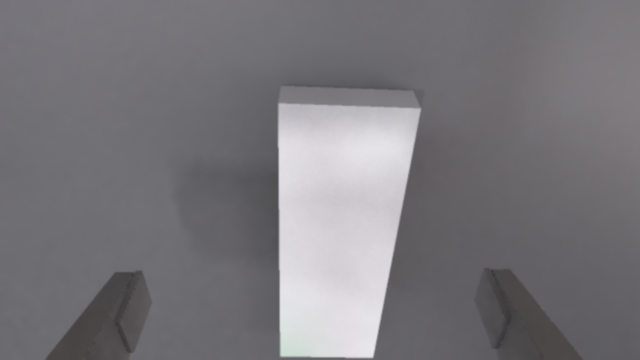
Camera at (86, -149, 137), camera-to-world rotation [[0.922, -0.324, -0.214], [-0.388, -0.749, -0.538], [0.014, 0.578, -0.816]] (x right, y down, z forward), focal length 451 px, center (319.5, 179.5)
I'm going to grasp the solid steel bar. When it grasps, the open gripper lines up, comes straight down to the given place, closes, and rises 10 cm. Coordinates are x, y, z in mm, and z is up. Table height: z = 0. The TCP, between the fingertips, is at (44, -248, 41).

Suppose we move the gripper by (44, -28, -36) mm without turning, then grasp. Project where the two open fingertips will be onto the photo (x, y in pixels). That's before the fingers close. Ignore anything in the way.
(314, 229) and (577, 228)

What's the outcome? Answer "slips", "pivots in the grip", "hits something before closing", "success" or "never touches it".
hits something before closing
